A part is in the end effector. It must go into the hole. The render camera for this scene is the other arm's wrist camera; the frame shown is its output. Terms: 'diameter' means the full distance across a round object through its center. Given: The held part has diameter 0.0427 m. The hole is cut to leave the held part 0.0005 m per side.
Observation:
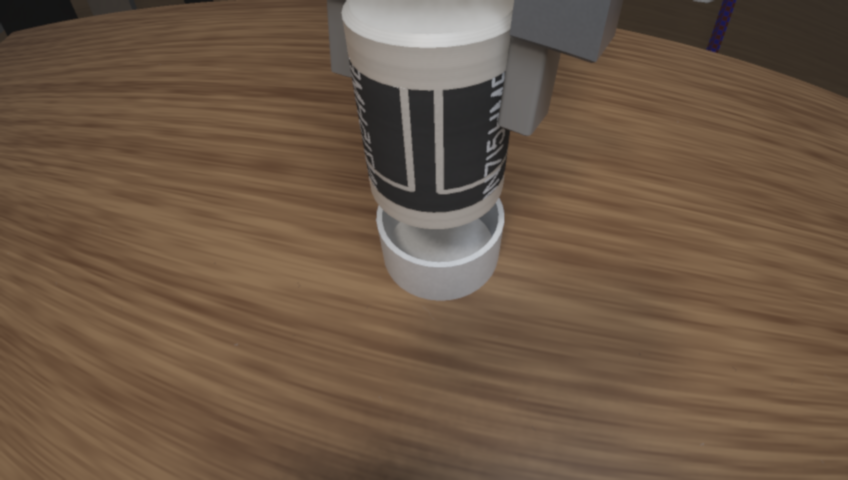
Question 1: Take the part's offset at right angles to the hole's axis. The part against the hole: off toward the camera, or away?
toward the camera
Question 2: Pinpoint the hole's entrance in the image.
(440, 213)
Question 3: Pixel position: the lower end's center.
(436, 180)
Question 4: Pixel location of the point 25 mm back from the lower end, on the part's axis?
(435, 120)
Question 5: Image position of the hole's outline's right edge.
(498, 212)
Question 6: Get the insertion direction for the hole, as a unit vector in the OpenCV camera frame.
[0.04, 0.59, 0.81]
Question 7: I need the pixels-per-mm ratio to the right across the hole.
2.7
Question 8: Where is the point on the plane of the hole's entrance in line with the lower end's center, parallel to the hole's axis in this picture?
(438, 227)
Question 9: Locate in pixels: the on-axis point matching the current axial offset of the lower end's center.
(439, 165)
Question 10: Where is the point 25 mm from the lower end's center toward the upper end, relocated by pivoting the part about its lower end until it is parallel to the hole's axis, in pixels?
(435, 120)
